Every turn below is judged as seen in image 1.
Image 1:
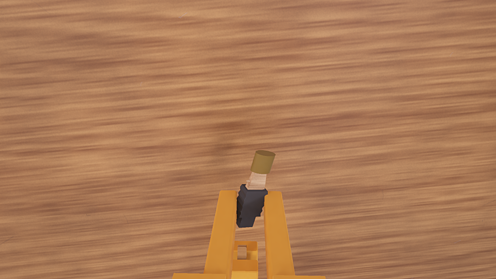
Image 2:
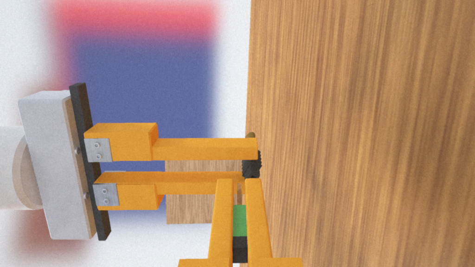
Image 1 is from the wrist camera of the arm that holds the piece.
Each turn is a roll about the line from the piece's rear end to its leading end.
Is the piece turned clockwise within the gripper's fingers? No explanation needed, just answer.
no
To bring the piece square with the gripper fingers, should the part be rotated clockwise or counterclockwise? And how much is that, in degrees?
26.5° clockwise
